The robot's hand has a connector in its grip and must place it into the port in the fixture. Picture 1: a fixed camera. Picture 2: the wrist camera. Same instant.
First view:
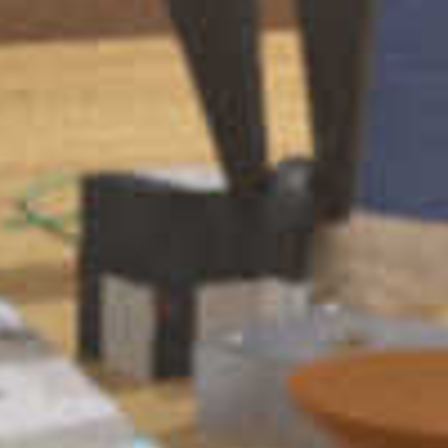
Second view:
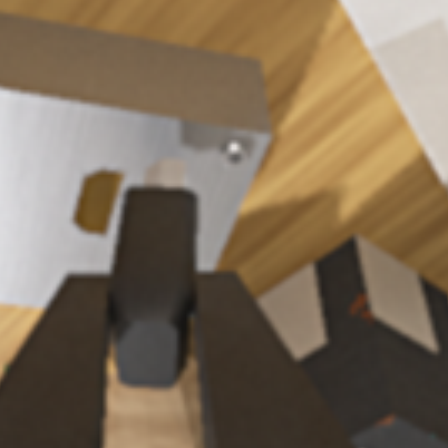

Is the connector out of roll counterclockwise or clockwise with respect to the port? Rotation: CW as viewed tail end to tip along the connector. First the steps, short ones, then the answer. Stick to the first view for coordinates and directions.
Across its tip, its midline runs from (269,309) to (299,314)
Matched to the port, that would run from (271,308) to (298,315)
So it's rolled about 14° counterclockwise
Answer: Counterclockwise
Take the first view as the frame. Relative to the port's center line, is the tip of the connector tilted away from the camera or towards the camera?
Away
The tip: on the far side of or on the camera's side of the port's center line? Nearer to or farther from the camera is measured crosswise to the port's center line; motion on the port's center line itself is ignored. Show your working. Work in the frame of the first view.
The first view: tip at (284,311), port at (350,343)
The second view: tip at (165,194), port at (96,202)
Let g be the gap along the axis, d the offset away from the first view's camera, and s the offset to the right in the first view
s ≈ -15.3 mm
In the first view it looks 6.6 mm out along the axis: 0.98 g + 0.2 d = 6.6
In the second view it looks -1.9 mm out along the axis: 0.73 g + 0.65 d + 0.21 s = -1.9
Solving: g = 8.2 mm, d = -7.2 mm
Answer: Camera's side
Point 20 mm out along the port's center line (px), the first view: (351,259)
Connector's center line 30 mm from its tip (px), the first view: (299,186)
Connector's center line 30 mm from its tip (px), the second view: (149,327)
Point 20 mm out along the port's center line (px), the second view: (93,283)
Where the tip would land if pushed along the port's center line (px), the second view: (164,162)
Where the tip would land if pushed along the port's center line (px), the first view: (283,347)
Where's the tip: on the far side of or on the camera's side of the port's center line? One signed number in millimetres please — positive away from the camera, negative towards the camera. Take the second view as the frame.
-11.0
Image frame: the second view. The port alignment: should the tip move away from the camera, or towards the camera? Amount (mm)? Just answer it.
Away, 11.0 mm
